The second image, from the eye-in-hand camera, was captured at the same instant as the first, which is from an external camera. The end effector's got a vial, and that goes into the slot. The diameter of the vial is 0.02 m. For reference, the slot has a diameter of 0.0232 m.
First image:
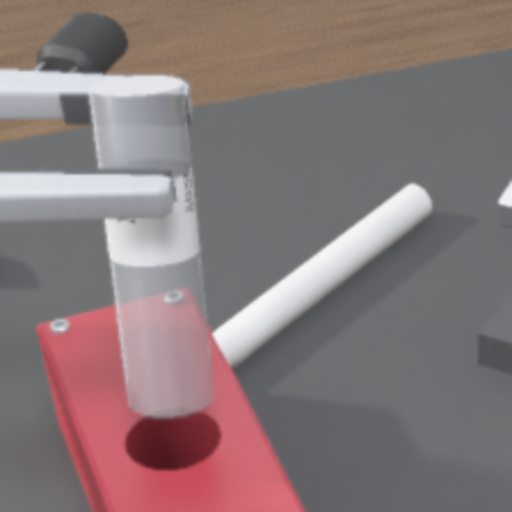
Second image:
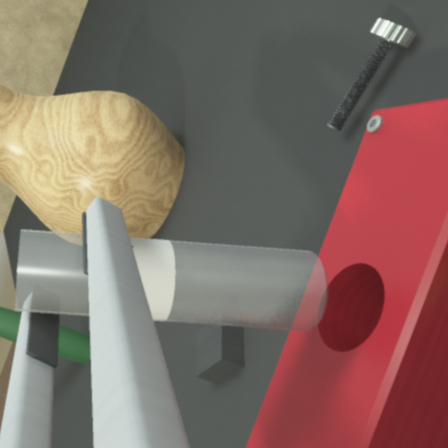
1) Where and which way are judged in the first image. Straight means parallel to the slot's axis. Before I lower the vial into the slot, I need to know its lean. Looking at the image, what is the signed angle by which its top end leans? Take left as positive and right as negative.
-3.5°
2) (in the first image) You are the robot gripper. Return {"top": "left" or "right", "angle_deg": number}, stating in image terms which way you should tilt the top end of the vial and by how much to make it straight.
{"top": "left", "angle_deg": 3.5}
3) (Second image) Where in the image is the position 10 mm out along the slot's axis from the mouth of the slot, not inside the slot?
[314, 294]
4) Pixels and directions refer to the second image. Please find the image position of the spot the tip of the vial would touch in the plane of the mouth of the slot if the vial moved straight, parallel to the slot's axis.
[346, 304]
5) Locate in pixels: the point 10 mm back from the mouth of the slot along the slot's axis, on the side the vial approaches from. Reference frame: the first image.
[167, 406]
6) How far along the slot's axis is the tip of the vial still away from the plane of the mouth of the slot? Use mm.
11 mm
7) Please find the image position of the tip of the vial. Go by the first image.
[172, 403]
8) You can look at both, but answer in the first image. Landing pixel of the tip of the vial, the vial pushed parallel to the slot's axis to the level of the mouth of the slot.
[178, 438]
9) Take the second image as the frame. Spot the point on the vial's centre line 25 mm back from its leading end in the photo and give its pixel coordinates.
[210, 283]
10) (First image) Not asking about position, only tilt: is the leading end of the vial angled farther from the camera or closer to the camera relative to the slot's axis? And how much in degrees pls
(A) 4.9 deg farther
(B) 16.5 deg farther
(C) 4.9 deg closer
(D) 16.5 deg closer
D
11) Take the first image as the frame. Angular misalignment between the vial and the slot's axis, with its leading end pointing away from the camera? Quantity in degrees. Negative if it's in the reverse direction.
-16.5
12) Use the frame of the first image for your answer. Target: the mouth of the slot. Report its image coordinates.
[173, 438]
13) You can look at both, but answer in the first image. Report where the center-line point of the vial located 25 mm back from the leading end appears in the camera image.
[160, 301]
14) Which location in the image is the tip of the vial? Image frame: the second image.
[310, 290]
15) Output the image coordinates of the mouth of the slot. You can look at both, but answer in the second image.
[349, 306]
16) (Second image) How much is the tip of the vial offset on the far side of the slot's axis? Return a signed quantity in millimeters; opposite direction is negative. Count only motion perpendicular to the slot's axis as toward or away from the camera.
1
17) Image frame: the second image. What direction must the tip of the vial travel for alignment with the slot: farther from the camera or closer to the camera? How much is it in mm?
1 mm closer
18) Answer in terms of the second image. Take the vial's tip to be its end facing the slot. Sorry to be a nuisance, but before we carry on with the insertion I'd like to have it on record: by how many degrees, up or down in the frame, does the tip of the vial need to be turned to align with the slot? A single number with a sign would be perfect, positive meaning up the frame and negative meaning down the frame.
-15.7°
